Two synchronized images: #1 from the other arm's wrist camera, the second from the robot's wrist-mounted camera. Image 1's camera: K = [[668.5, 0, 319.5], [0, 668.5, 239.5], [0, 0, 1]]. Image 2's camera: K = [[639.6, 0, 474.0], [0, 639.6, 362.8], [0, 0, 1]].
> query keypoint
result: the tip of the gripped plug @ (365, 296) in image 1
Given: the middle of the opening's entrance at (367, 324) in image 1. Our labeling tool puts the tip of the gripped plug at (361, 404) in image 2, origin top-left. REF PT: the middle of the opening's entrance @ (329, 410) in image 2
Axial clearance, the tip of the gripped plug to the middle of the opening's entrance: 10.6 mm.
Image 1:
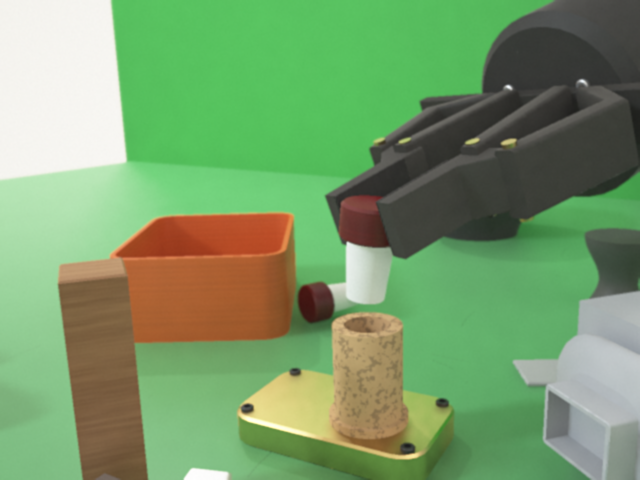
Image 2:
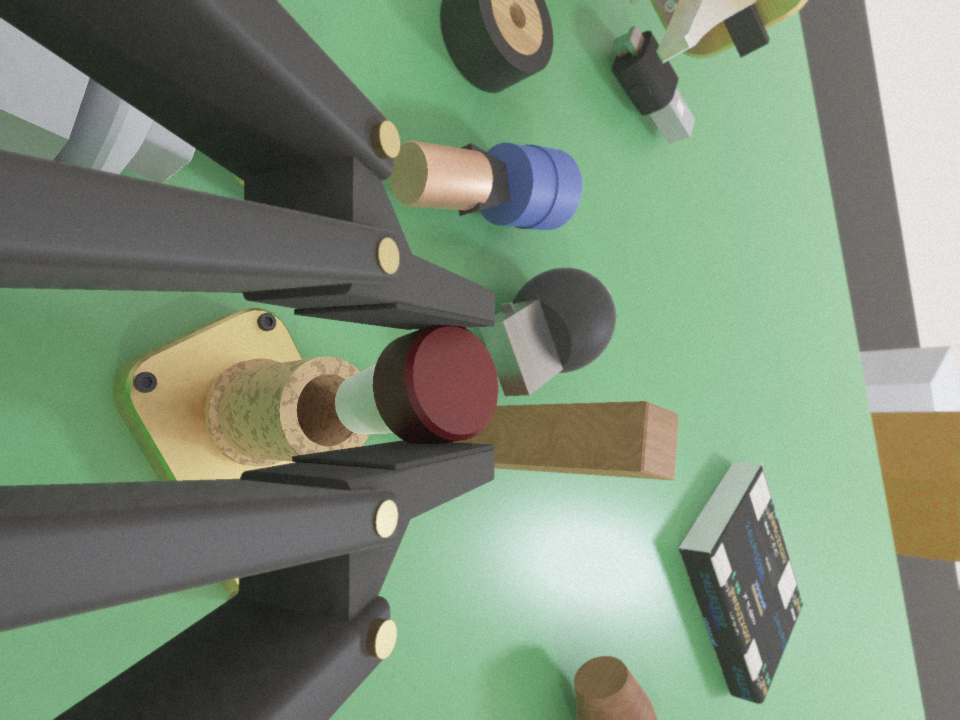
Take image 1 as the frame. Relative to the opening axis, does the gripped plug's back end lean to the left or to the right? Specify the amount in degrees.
6 deg right
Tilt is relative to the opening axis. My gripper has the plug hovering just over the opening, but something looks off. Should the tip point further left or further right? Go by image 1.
Further right.
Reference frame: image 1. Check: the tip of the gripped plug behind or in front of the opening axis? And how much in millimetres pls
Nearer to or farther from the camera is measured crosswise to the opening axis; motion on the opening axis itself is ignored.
1.7 mm in front
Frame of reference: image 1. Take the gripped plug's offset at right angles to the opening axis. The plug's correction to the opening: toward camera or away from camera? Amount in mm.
Away from camera, 1.7 mm.
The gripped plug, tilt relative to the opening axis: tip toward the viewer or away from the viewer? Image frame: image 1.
away
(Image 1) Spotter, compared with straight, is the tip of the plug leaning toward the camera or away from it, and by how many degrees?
Away from the camera, 3°
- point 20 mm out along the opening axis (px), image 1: (366, 268)
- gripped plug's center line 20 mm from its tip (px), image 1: (370, 240)
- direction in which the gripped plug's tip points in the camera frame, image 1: [-0.07, 0.95, 0.30]
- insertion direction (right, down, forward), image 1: [0.03, 0.97, 0.24]
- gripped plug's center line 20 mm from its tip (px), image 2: (416, 390)
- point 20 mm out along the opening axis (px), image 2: (382, 408)
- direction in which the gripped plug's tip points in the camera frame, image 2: [-0.65, 0.18, 0.74]
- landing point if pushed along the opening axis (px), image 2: (335, 405)
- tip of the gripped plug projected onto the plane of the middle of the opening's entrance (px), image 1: (365, 326)
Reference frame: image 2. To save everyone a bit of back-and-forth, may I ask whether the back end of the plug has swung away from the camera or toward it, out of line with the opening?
Toward
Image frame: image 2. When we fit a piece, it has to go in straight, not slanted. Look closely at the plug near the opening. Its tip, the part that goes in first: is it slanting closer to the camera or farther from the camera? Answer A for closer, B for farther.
B
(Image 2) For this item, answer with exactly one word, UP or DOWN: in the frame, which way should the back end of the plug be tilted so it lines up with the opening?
DOWN
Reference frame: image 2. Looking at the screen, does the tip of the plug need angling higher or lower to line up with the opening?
Higher
